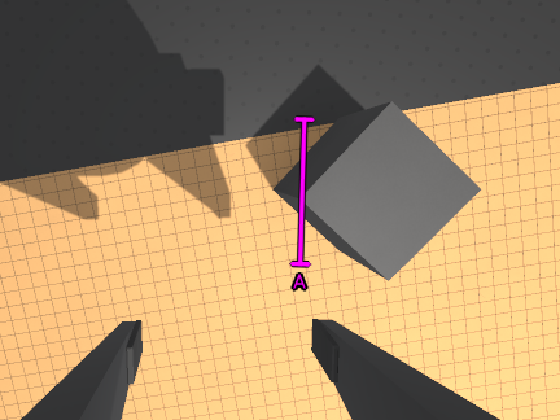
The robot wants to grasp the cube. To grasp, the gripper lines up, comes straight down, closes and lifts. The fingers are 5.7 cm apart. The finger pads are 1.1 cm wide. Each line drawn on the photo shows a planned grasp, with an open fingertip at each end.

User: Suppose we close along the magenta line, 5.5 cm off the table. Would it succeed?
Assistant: No.
